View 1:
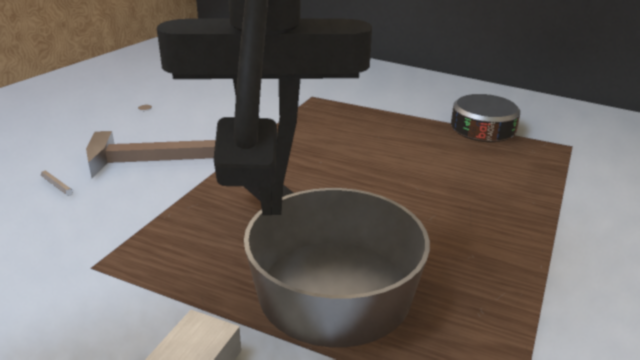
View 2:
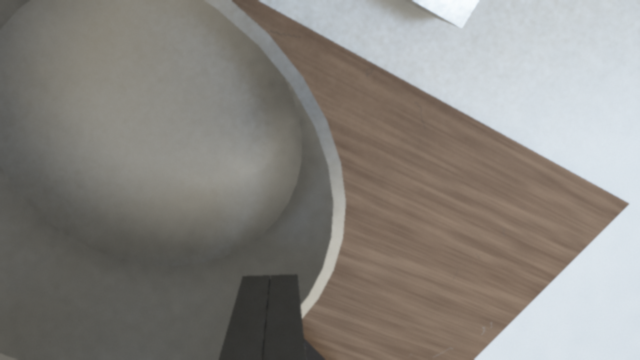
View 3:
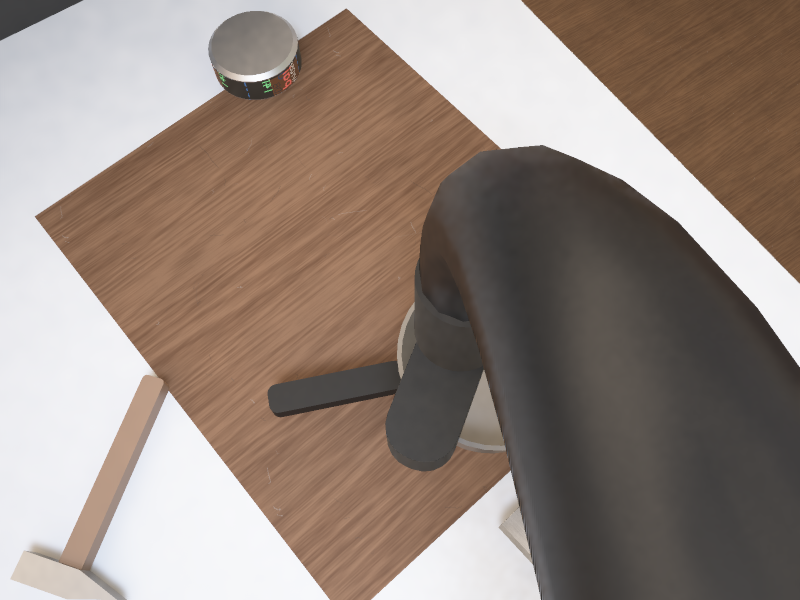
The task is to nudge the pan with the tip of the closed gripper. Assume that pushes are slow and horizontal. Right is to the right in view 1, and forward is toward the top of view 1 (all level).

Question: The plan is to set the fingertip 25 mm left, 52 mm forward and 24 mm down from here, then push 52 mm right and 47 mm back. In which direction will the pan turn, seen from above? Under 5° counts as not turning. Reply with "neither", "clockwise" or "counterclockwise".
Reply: neither
